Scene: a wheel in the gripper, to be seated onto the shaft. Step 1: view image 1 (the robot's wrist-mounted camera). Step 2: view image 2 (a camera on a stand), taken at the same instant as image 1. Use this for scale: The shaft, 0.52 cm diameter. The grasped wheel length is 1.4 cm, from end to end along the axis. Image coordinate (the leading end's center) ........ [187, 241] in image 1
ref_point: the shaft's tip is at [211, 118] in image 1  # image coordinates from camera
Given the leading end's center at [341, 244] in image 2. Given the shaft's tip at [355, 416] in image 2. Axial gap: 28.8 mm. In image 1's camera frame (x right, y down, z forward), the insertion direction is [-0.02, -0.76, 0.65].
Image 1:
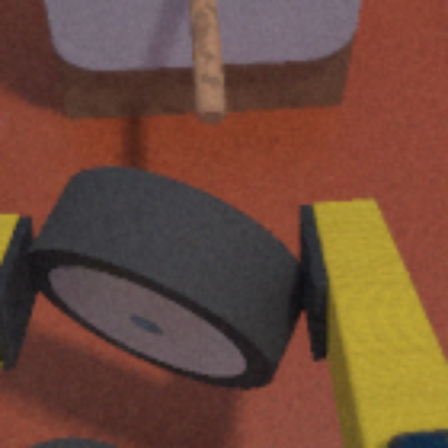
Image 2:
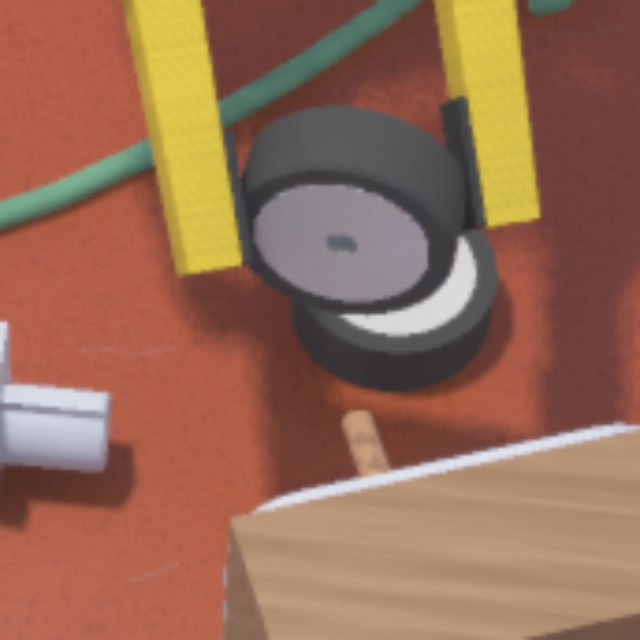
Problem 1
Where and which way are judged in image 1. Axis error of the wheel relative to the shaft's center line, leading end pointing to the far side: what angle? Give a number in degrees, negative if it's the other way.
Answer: -3
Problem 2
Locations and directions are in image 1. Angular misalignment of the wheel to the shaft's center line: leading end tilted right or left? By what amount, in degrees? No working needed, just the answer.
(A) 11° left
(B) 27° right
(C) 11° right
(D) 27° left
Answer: B
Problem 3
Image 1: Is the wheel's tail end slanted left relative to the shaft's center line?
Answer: Yes
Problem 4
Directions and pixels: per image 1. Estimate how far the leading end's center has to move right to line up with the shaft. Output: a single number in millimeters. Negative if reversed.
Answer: +5.1
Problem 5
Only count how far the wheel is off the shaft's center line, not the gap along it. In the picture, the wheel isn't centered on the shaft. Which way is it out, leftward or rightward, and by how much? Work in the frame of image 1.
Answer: Leftward, 5.1 mm
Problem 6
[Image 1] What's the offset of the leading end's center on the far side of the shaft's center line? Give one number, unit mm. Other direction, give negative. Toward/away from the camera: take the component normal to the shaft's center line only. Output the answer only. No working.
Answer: -9.7
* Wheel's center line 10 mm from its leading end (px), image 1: [158, 299]
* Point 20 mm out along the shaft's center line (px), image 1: [219, 219]
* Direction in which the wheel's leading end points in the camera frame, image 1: [0.43, -0.74, 0.52]
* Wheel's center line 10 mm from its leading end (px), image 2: [351, 201]
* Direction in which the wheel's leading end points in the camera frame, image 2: [-0.24, 0.79, -0.56]
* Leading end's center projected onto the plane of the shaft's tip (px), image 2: [390, 378]
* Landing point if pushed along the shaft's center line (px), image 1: [179, 86]
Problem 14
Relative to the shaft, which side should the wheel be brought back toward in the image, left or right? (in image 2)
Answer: Left
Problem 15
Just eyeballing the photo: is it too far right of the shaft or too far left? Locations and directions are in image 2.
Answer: It's too far right.
